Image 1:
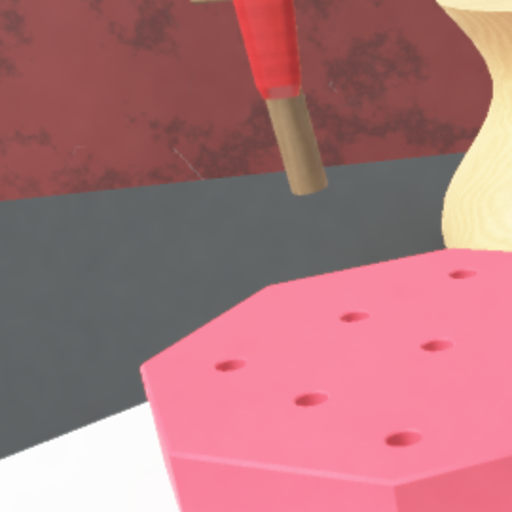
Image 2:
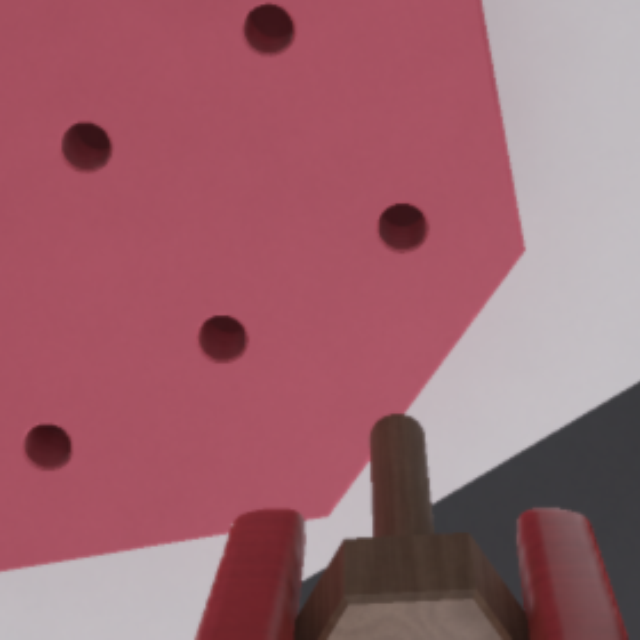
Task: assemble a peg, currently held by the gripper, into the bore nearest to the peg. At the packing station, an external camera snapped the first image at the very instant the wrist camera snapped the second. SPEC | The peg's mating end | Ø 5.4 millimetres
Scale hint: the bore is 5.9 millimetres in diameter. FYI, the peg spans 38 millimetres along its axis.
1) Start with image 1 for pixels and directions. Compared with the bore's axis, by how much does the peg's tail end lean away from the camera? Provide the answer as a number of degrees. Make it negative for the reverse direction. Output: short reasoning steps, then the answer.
If it were straight, the peg would be seen about 75° from end-on
It's seen about 73° from end-on
Its tail end leans 75 - 73 = 2° towards the camera, so its leading end points away from the camera
Answer: -2
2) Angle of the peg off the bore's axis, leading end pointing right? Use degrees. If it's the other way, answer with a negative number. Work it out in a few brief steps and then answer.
Leading end at (310, 187)
10 mm back along its center line: (291, 122)
If it were straight, that would be at (298, 121)
The difference has a component of 6.5 px left
At about 7.0 px/mm, that's 6.5 / 7.0 = 0.9 mm
Its tail end leans asin(0.9 / 10) = 5° that way, so its leading end points right
Answer: +5
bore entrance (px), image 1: (403, 437)
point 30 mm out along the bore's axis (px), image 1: (376, 263)
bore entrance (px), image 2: (402, 227)
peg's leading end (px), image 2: (397, 438)
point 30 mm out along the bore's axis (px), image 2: (400, 314)
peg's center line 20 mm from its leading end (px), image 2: (404, 556)
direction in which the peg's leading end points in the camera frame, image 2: [-0.04, -0.31, 0.95]
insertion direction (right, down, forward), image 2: [0.00, -0.22, 0.97]
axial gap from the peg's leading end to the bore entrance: 43.0 mm
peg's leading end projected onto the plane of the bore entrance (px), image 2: (400, 289)
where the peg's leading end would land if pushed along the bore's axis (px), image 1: (355, 445)
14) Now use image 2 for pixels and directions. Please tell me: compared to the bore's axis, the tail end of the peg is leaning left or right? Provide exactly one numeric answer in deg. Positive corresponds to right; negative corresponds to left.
+2
